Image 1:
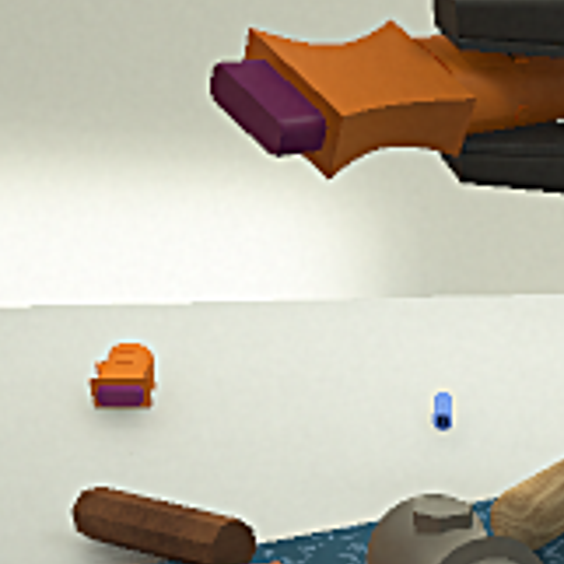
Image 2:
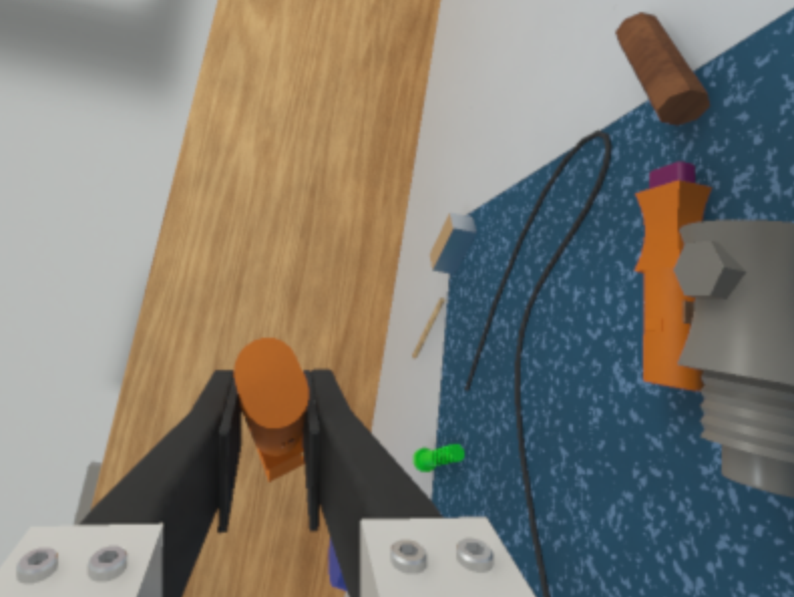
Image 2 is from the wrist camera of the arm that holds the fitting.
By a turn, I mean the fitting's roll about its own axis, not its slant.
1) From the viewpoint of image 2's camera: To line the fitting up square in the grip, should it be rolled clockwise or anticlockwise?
clockwise
